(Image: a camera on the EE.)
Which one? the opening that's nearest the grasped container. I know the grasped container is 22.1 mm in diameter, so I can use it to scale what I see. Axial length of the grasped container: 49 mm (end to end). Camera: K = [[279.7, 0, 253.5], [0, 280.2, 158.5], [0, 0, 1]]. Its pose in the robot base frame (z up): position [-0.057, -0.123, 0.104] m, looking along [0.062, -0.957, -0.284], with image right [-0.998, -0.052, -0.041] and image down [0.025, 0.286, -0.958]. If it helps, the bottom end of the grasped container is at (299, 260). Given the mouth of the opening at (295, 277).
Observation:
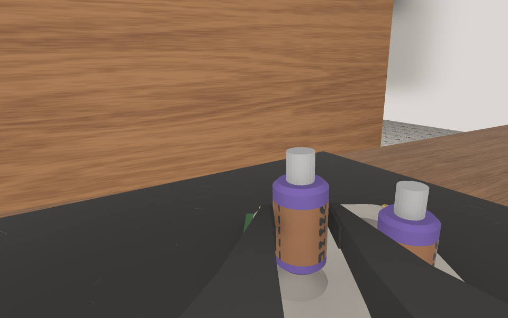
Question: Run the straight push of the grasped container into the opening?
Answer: Yes. It's lined up and straight, so push it straight in.
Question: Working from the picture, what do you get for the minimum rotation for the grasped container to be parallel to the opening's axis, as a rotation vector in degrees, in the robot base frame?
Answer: [0, 0, 0]
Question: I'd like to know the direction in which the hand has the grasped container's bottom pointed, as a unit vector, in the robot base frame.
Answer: [0.00, 0.00, -1.00]
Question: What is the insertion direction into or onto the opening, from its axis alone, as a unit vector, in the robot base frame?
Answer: [0.00, 0.00, -1.00]
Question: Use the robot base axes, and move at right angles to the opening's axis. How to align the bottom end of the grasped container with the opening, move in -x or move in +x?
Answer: +x
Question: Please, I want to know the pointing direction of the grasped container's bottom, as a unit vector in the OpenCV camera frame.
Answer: [0.04, 0.96, 0.28]
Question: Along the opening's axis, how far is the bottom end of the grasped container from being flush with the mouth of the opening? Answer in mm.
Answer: 8.4 mm
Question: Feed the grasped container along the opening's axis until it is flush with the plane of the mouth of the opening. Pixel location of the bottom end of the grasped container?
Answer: (299, 276)
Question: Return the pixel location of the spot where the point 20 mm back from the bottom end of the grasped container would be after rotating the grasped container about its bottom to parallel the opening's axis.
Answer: (300, 219)
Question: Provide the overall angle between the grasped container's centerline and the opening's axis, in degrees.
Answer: 0
